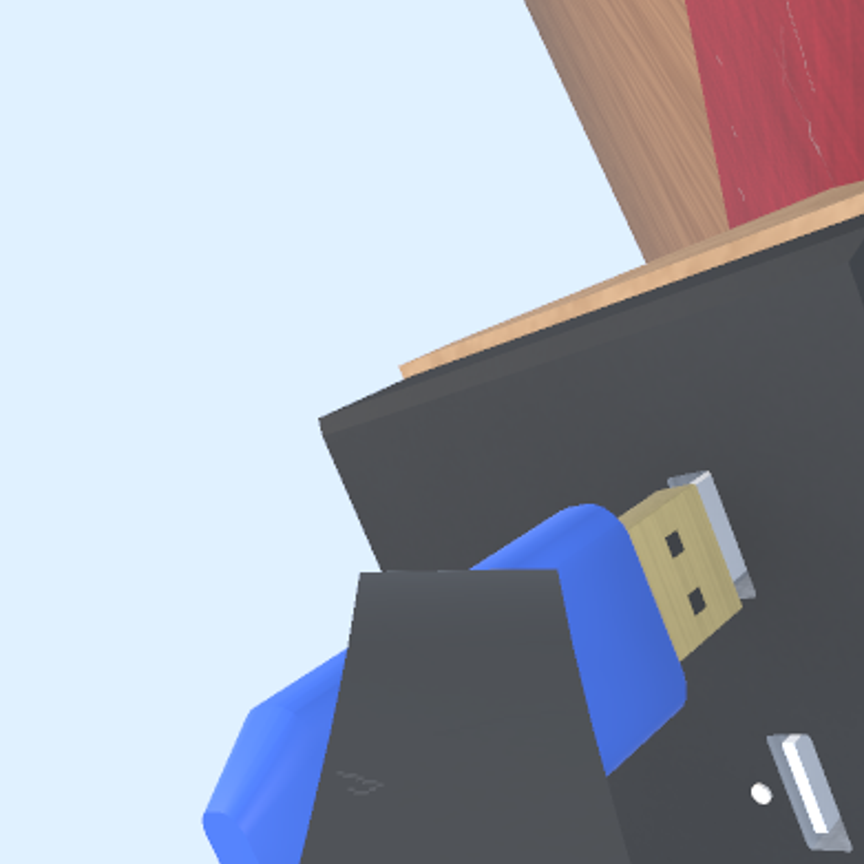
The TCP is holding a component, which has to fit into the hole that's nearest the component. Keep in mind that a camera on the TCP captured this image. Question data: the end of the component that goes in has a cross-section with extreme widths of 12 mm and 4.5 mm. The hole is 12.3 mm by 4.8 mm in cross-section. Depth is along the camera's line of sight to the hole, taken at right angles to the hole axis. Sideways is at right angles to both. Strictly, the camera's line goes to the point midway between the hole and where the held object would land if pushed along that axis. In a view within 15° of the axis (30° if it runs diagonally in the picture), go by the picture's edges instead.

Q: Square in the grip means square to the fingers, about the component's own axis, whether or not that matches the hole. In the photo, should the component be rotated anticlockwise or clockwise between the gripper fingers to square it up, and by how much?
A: It should be rotated 29° clockwise between the fingers.

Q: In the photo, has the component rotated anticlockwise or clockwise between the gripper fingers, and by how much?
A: It has rotated 29° anticlockwise between the fingers.

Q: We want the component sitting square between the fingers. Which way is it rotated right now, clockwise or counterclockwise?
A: Right now it's rotated counterclockwise, by 29°.
